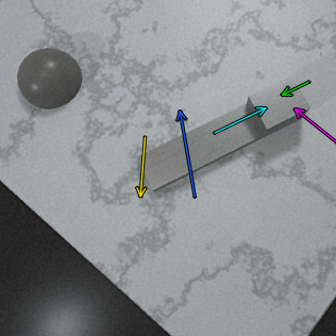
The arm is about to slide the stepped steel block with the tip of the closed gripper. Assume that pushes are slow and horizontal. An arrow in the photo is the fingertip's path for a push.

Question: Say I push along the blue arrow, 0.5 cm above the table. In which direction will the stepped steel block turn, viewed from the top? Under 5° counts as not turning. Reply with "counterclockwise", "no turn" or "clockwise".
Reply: clockwise
